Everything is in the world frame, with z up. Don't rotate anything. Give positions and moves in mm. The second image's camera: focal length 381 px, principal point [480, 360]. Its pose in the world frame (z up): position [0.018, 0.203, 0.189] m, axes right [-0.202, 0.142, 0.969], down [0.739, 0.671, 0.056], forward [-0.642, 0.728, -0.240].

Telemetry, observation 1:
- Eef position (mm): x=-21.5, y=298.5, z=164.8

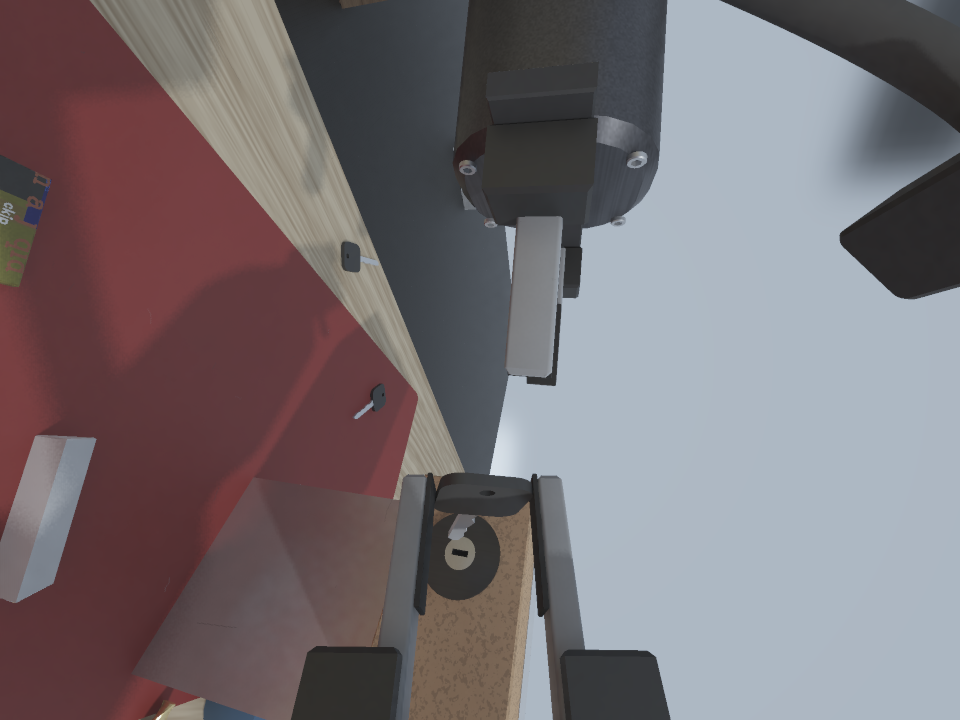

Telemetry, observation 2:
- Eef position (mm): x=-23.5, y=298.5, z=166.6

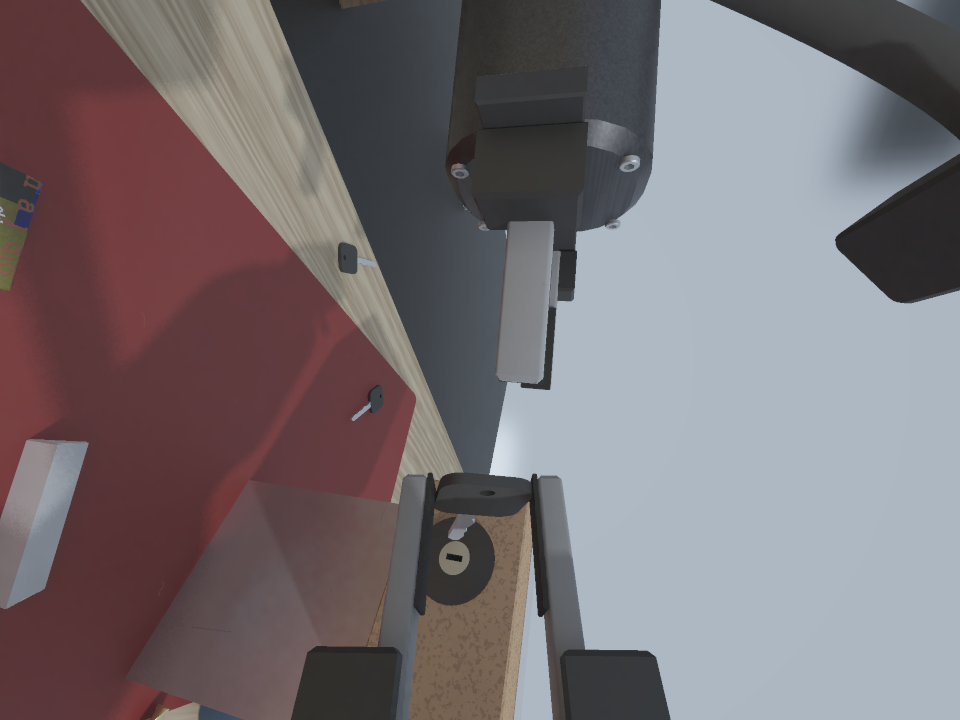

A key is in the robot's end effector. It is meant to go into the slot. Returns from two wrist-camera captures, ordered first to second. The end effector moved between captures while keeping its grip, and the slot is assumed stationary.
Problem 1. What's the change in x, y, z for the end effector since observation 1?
x=-2.0, y=0.0, z=1.8
